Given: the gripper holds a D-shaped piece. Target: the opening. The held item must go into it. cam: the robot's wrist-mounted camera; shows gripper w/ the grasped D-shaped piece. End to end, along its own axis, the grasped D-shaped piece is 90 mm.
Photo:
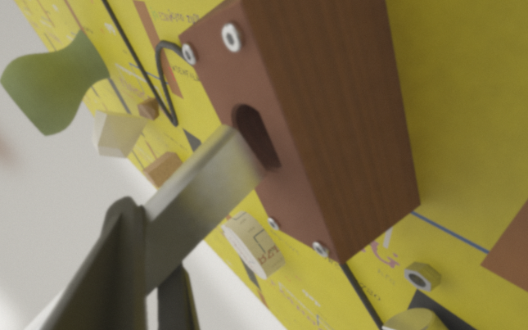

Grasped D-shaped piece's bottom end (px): (244, 149)
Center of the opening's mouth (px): (257, 139)
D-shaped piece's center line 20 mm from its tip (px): (198, 196)
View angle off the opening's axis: 66°
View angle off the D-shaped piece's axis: 72°
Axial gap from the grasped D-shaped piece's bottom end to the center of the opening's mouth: 0.3 cm
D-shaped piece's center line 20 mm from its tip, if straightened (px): (193, 189)
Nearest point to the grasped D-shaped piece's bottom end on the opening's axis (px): (248, 146)
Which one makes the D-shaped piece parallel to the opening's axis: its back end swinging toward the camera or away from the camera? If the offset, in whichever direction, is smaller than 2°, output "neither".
Toward
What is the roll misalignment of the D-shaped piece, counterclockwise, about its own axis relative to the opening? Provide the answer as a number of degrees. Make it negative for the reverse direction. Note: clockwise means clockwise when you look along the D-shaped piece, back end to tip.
-1
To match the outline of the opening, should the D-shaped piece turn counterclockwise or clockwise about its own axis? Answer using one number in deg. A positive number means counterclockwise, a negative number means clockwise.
+1
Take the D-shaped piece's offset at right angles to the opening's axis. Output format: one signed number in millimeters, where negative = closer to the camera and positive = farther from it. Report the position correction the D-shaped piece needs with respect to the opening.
-4
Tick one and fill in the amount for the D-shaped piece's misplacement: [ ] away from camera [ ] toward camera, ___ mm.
Away from camera, 4 mm
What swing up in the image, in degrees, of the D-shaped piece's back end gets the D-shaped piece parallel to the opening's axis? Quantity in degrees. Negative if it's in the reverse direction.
+9
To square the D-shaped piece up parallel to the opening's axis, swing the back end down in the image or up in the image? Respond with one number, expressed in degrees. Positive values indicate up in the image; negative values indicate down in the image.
+9
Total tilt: 9°
